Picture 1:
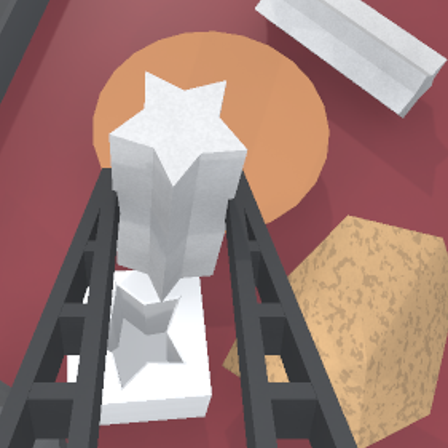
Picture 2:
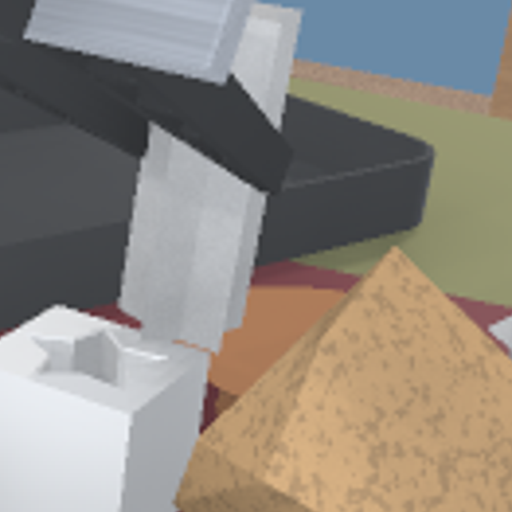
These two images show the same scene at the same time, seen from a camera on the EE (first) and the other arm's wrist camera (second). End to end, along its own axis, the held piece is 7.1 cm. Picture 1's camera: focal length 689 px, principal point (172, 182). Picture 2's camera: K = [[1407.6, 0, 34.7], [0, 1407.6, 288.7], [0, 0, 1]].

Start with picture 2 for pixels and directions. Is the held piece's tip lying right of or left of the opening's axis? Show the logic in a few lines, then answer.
Lower end at (179, 325), opening at (91, 355)
Gap along the axis ≈ 3.0 mm
Pushed straight in, it lands at (178, 337)
Its miss has a component of 84.0 px right
Scale that way ≈ 4.62 px/mm
Offset = 84.0 / 4.62 = 18.2 mm
Answer: right

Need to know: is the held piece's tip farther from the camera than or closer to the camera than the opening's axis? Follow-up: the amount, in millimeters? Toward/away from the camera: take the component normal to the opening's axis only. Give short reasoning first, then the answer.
Picture 2: lower end at (179, 325), opening at (91, 355)
Picture 1: lower end at (166, 255), opening at (136, 332)
Let g be the gap along the axis, d the offset away from picture 2's camera, and s the offset to the right in picture 2
s ≈ 18.2 mm
In picture 2 it looks 8.8 mm out along the axis: 0.91 g + 0.42 d - 0.01 s = 8.8
In picture 1 it looks 20.4 mm out along the axis: 0.26 g + 0.91 d + 0.33 s = 20.4
Solving: g = 3.0 mm, d = 15.0 mm
Answer: farther, 15.0 mm

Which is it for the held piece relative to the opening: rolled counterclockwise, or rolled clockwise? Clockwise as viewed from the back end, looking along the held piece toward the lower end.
counterclockwise

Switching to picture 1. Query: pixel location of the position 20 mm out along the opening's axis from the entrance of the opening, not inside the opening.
(133, 311)

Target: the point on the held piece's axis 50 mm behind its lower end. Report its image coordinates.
(175, 173)

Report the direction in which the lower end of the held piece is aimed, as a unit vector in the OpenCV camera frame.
[-0.05, 0.47, 0.88]

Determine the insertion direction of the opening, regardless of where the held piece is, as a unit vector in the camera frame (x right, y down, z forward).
[-0.01, 0.46, 0.89]

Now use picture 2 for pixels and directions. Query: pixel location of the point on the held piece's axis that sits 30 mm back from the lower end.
(201, 197)

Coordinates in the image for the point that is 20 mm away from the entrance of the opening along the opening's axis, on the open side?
(100, 268)

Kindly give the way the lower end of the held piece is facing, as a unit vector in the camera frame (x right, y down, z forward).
[-0.12, 0.91, 0.39]

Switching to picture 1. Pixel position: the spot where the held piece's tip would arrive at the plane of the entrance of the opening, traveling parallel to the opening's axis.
(166, 259)
